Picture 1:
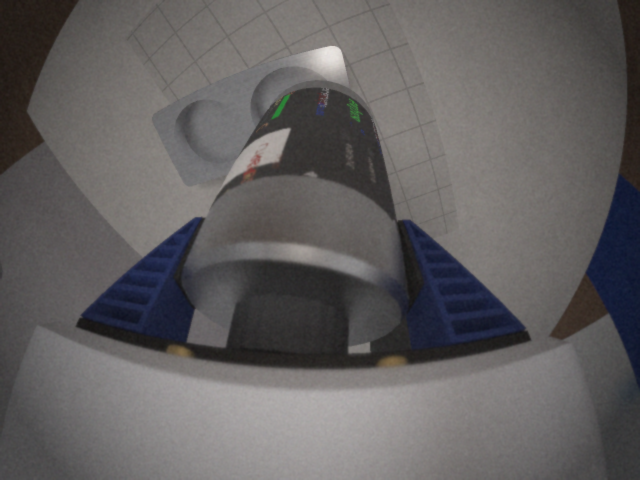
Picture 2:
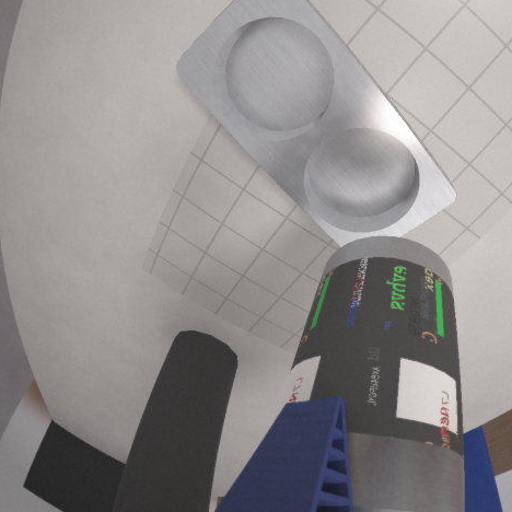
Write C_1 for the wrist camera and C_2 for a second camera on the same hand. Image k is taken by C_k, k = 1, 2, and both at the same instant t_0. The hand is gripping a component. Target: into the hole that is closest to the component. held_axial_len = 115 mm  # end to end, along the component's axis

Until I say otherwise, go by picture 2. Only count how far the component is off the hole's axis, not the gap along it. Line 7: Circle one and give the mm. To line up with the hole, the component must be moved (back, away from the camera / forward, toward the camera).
Forward, toward the camera, 20.9 mm

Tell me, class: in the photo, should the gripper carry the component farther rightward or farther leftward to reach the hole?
It should carry it farther leftward.

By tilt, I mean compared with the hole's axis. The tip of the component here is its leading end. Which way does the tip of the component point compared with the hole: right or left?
Right

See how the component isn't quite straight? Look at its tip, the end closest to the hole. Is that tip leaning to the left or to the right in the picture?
Right
